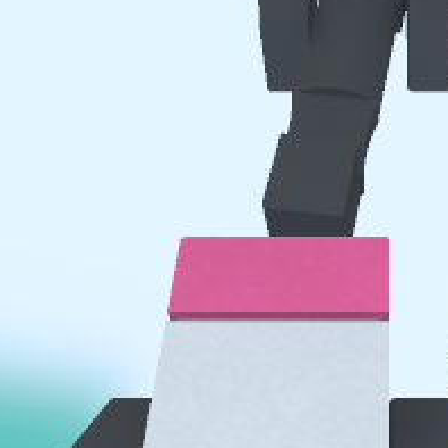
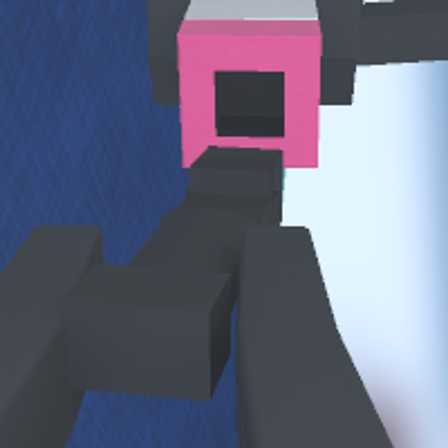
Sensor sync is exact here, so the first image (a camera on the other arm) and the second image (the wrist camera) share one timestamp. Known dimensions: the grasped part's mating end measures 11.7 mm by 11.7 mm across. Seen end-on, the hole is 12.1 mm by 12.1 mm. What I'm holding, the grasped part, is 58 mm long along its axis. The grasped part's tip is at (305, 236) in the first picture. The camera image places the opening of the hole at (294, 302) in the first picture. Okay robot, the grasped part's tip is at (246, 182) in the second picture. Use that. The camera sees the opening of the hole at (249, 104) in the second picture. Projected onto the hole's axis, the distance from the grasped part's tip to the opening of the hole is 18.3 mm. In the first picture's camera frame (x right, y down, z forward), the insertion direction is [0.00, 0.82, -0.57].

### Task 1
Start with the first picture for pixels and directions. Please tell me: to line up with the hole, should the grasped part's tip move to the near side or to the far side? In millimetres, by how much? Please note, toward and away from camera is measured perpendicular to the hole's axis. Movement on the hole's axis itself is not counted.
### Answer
near side, 6.6 mm
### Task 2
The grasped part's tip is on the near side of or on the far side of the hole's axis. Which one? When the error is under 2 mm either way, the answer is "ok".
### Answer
far side
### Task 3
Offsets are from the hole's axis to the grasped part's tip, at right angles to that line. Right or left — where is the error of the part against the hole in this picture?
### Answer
Right
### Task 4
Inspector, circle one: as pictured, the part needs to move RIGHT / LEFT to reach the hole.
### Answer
Left
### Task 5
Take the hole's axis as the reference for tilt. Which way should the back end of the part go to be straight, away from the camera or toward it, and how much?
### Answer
Away from the camera, 9 degrees.
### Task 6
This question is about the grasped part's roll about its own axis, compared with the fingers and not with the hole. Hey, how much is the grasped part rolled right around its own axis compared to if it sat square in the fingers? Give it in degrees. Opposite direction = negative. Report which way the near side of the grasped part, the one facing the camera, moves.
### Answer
-1
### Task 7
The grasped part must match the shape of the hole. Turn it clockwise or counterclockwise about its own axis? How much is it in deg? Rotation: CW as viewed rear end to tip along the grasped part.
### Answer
0 degrees
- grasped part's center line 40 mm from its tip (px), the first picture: (351, 41)
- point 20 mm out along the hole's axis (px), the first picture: (302, 193)
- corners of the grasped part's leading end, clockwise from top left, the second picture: (211, 146), (281, 150), (280, 218), (212, 214)
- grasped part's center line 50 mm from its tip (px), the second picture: (159, 315)
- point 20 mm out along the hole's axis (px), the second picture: (246, 147)
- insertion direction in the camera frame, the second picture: [0.00, -0.41, 0.91]
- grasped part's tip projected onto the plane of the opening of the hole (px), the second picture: (249, 140)
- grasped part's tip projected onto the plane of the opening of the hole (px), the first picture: (298, 335)
